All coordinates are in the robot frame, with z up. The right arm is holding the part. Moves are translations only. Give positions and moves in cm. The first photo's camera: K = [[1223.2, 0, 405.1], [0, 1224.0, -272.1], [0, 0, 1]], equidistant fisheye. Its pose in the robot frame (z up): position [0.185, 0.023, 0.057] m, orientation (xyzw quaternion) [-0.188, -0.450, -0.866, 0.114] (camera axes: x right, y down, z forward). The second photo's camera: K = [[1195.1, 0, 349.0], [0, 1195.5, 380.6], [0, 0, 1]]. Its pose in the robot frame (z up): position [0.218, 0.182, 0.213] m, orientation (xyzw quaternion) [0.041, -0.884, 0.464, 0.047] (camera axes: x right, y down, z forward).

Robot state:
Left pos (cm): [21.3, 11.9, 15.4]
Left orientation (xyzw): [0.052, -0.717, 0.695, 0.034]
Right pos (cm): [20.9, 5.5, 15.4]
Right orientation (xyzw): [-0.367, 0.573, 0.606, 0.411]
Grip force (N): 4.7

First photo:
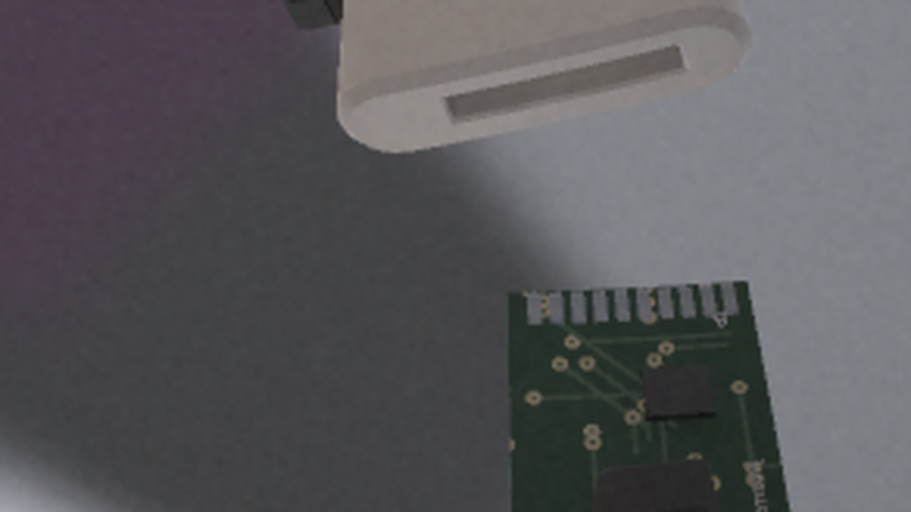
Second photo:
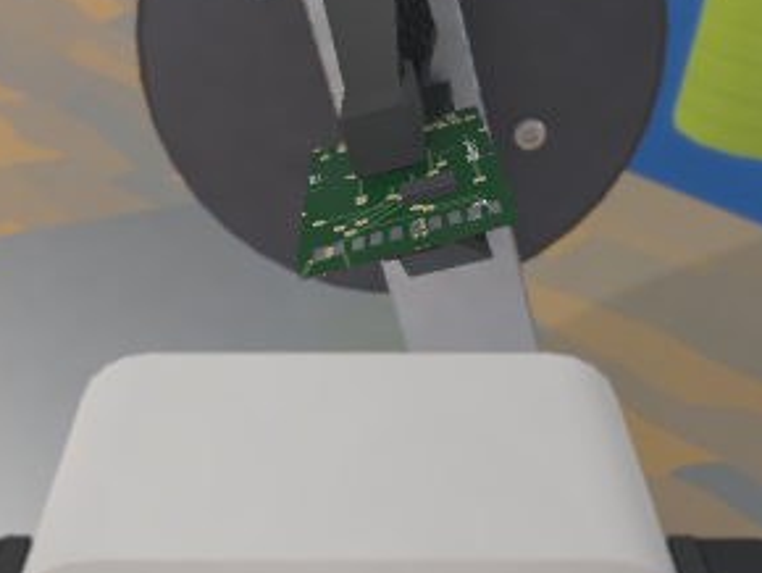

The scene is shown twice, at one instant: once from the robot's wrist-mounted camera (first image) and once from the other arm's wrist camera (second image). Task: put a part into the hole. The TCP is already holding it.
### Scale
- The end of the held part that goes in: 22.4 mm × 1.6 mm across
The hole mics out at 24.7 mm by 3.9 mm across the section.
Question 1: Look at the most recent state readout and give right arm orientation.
[-0.367, 0.573, 0.606, 0.411]

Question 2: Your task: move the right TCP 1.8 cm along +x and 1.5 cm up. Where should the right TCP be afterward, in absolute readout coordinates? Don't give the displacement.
[22.7, 5.5, 16.9]
